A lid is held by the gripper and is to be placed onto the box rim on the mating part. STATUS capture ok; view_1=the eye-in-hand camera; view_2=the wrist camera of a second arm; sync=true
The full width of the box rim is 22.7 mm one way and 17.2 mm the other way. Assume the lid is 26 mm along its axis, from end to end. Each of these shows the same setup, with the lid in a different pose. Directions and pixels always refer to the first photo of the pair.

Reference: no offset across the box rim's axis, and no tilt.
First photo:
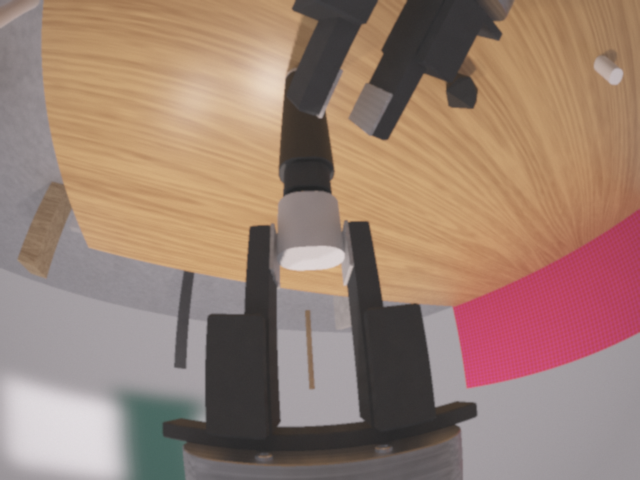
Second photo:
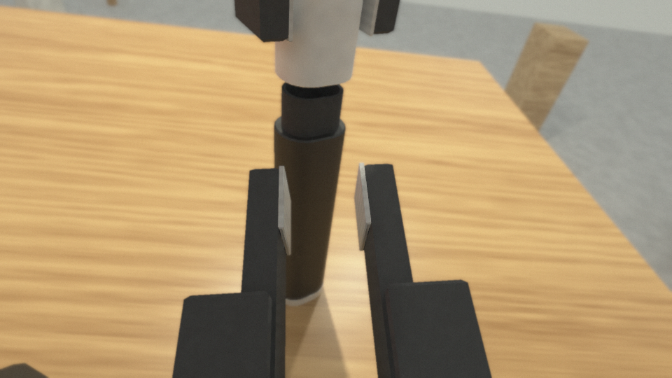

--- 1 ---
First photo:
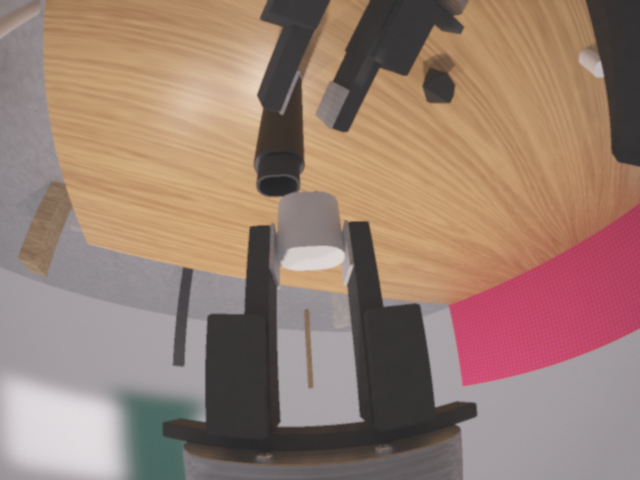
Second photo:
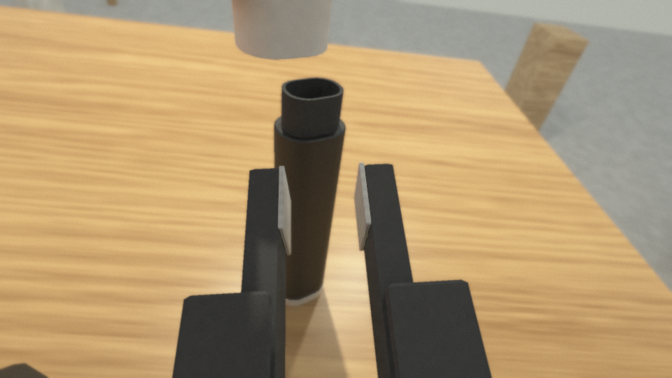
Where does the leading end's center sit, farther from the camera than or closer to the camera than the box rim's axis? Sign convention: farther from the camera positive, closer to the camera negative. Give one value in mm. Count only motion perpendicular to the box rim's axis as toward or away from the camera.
-7
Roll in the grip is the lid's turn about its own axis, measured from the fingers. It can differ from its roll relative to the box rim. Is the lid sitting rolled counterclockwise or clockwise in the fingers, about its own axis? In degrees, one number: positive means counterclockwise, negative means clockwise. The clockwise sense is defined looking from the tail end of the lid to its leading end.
0
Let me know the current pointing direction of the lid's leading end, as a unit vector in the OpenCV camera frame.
[-0.07, -0.87, 0.49]
